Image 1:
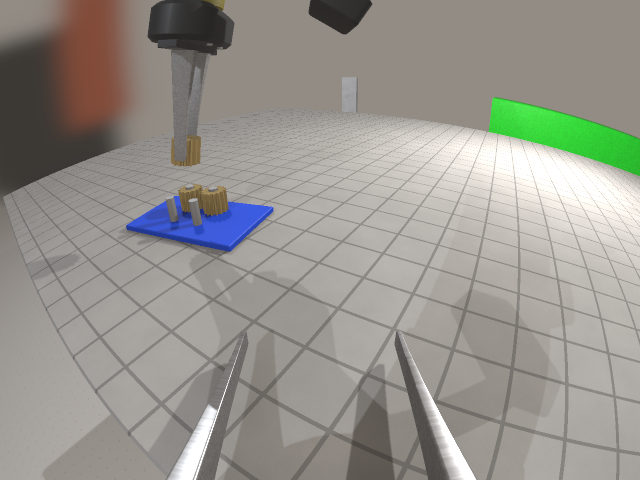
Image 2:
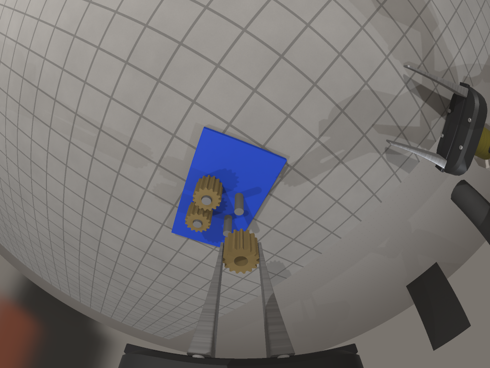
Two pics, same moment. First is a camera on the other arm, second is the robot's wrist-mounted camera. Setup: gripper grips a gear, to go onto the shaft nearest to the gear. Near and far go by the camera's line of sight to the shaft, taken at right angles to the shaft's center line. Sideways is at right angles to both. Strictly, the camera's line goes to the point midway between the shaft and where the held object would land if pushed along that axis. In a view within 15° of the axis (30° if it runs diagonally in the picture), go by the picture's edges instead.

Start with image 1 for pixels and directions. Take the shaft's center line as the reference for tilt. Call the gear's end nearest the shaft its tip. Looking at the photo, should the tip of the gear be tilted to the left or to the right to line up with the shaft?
To the right.
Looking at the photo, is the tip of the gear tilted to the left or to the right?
To the left.
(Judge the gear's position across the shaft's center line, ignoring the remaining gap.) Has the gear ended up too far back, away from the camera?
No
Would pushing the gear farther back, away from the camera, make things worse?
No
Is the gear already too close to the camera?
Yes
